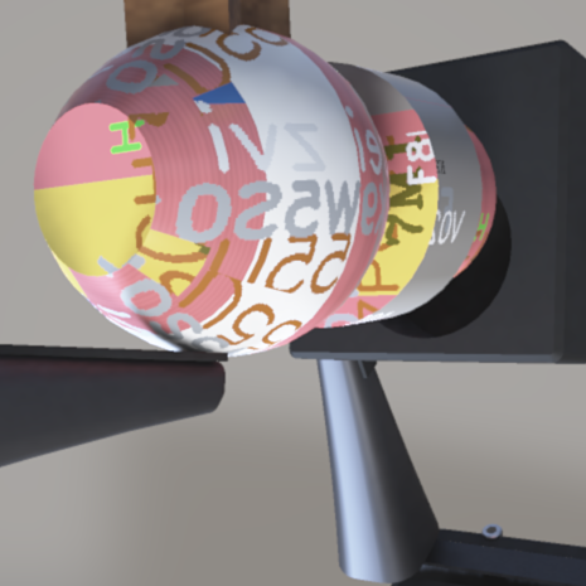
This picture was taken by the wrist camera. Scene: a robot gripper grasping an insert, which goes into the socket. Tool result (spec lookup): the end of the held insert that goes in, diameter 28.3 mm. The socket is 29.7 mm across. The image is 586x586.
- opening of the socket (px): (426, 250)
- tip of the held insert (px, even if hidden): (412, 200)
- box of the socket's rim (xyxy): [350, 162, 511, 337]
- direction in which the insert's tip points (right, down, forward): [0.60, -0.12, 0.79]
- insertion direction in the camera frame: [0.61, 0.02, 0.79]
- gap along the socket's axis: 11.3 mm
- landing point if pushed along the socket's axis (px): (444, 210)
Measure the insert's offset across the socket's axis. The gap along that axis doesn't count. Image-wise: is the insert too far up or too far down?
Too far up
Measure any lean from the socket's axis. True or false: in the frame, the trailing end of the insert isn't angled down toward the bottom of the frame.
False
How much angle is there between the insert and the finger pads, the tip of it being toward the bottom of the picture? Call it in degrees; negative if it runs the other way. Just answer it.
-7.8
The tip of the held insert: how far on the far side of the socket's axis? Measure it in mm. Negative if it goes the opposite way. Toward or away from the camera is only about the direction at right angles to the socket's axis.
-0.9
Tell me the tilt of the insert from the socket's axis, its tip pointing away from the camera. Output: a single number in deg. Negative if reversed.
2.8
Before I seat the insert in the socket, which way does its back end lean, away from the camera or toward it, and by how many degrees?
Toward the camera, by 2.8 degrees.
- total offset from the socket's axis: 7.2 mm
